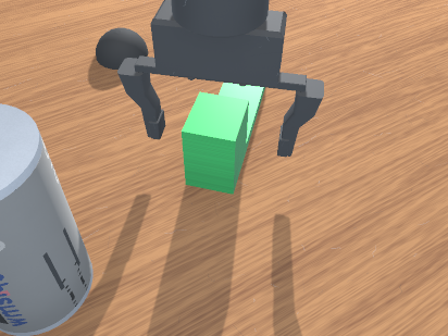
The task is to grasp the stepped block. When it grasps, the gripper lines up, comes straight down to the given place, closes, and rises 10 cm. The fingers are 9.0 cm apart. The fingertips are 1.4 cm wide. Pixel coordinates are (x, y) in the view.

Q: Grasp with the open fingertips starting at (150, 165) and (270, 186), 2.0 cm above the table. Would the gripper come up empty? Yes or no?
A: No
